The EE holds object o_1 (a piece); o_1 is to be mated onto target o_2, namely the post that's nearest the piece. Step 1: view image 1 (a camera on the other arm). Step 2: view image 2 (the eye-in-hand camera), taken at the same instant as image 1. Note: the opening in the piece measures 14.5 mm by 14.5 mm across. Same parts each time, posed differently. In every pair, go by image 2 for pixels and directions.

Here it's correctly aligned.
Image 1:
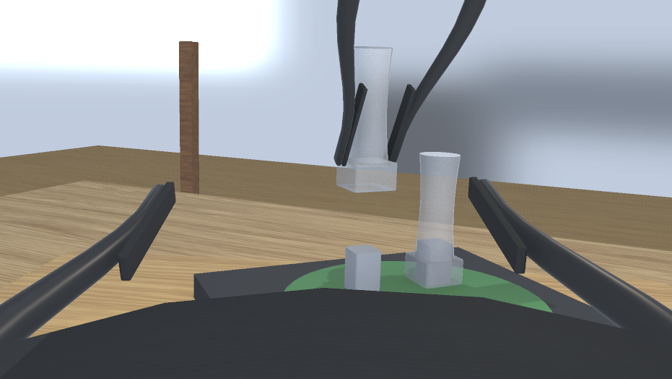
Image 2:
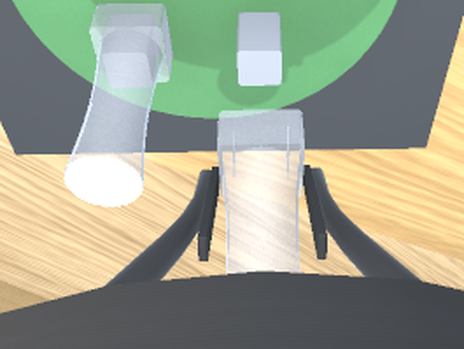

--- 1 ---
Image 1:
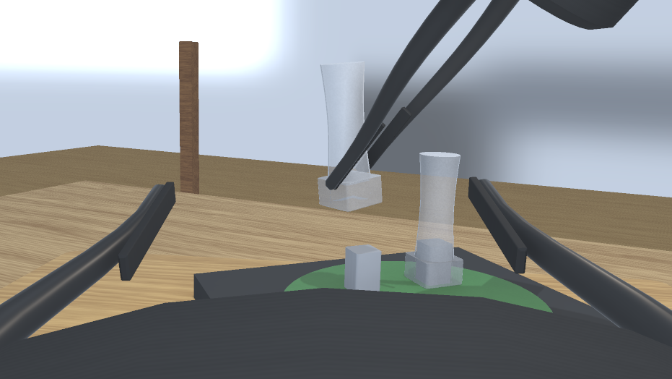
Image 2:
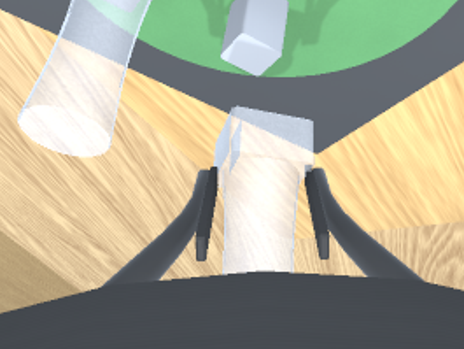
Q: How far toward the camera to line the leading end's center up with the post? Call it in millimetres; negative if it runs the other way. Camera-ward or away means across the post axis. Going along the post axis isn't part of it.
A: 3.3

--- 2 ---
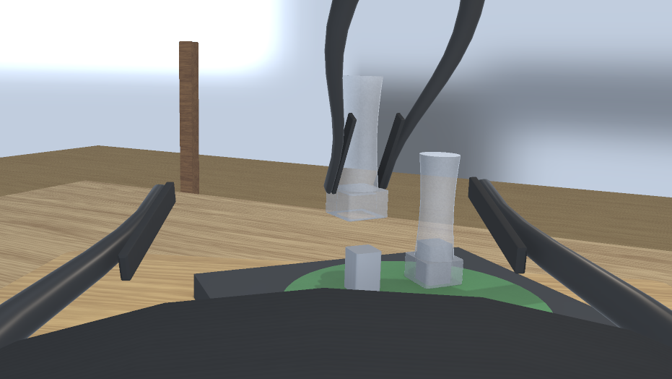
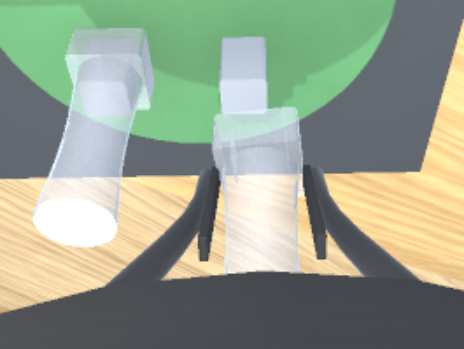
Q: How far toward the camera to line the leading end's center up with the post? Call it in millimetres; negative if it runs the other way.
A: -0.4

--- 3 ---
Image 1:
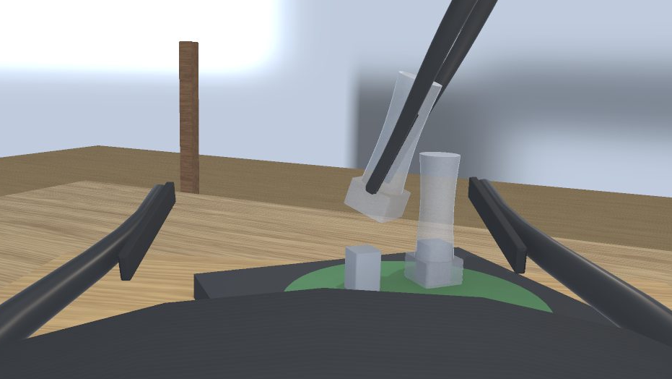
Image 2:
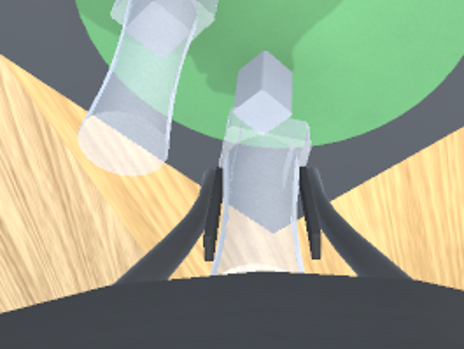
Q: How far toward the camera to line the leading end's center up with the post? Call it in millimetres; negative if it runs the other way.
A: -4.3

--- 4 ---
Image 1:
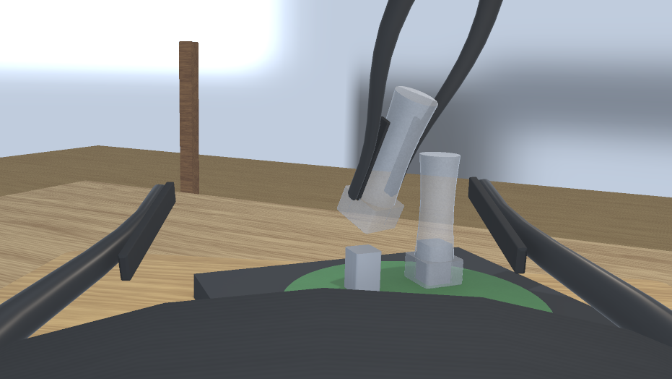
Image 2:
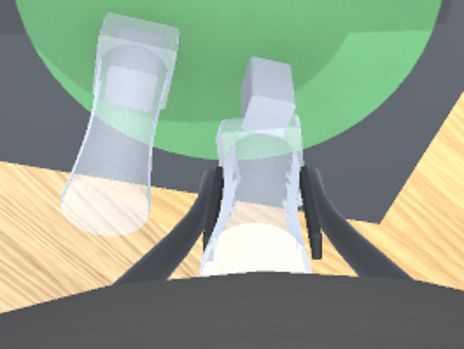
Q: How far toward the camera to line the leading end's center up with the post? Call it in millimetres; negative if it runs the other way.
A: 1.3

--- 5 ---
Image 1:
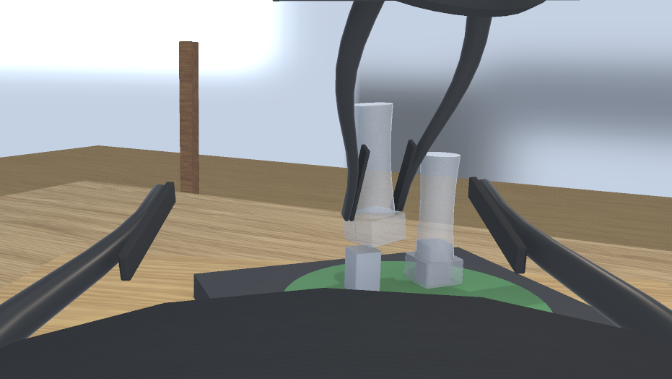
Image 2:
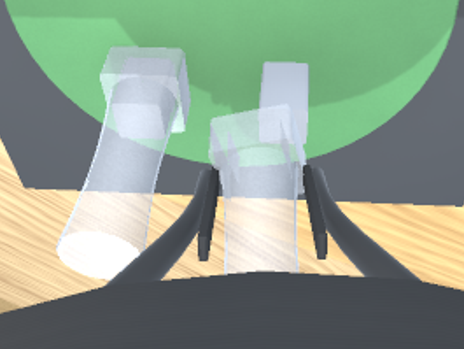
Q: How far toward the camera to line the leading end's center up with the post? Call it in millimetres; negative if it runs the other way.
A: 0.6
